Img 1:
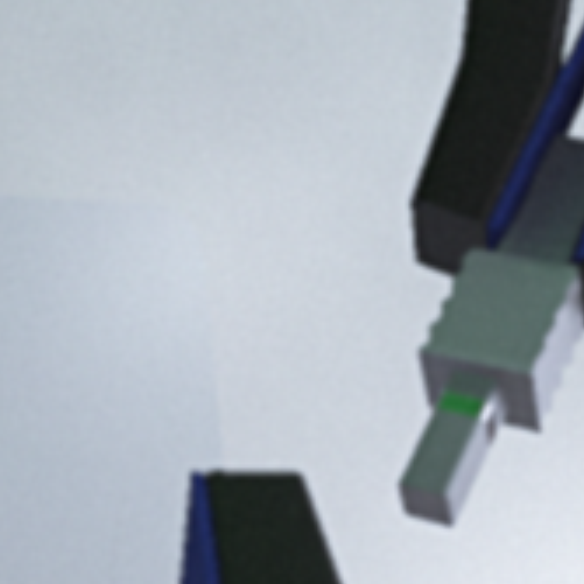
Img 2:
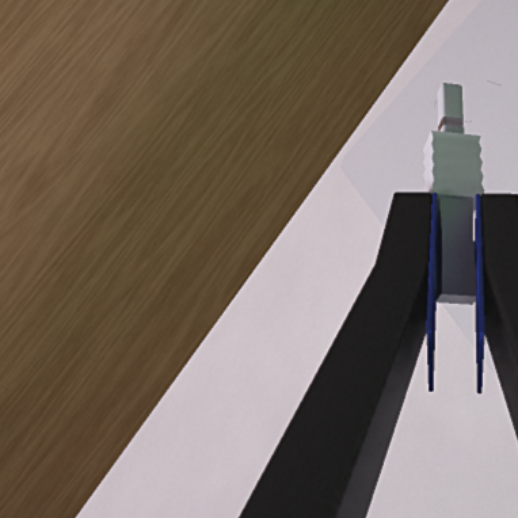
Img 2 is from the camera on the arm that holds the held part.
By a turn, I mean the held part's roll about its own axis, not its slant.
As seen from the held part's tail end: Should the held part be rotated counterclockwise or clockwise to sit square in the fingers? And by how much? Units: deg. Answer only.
Counterclockwise, 14°
